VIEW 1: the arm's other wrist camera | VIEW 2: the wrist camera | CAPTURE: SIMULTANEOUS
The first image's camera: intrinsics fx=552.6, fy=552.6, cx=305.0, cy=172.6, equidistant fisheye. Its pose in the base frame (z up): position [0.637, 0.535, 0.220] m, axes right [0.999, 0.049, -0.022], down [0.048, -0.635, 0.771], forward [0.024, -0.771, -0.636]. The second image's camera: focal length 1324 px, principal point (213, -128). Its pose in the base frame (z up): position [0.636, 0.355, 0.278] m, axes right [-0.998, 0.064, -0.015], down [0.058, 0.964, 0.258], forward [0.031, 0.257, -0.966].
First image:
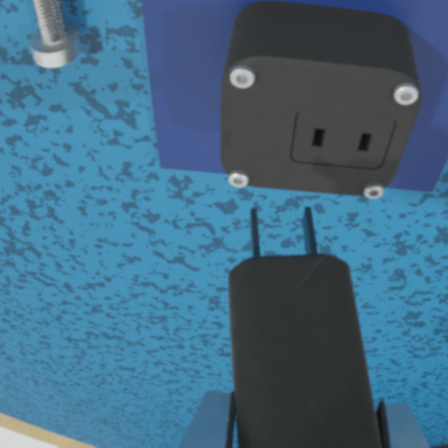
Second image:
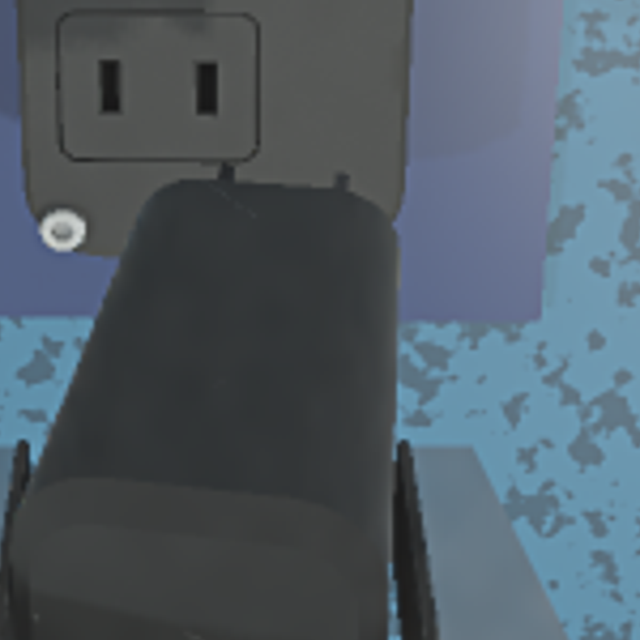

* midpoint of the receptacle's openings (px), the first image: (341, 141)
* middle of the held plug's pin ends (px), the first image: (279, 214)
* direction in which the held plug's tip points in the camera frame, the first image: [-0.12, -0.77, 0.62]
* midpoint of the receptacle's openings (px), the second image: (158, 88)
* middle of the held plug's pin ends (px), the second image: (284, 193)
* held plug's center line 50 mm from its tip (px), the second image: (217, 520)
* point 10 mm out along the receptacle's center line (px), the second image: (153, 122)
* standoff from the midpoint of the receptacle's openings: 26.3 mm
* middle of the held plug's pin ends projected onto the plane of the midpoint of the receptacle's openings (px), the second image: (277, 94)
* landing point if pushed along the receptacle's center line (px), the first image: (284, 133)
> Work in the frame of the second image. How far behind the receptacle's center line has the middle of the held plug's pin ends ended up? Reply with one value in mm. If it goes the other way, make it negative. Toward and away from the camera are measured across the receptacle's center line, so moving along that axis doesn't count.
0.3
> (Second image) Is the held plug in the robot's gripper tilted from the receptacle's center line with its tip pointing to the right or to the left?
right
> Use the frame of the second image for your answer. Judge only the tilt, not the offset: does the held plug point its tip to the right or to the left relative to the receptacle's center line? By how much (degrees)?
right, 8 deg
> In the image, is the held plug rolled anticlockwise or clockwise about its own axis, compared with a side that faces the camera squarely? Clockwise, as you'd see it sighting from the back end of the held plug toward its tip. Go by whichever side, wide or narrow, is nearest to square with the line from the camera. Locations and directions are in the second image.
anticlockwise
